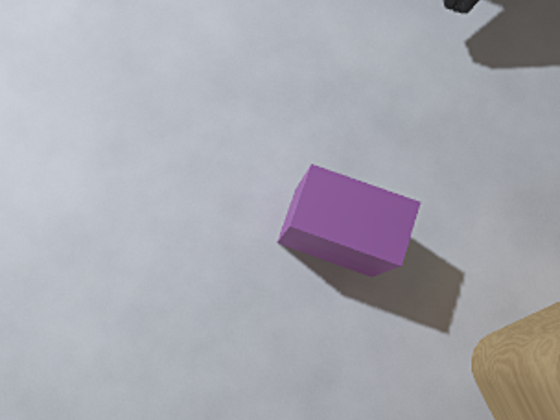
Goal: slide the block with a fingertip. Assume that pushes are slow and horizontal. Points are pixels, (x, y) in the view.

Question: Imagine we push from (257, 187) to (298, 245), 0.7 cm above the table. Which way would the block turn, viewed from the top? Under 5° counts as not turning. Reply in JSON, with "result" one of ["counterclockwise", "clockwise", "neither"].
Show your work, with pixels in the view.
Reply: In the view, it goes mostly down.
The center of mass is at (343, 224). Projected to the push's height, it's at (335, 230).
The push's line passes left of the center of mass.
Pushing down, left of the center of mass, turns it counterclockwise.
Answer: {"result": "counterclockwise"}
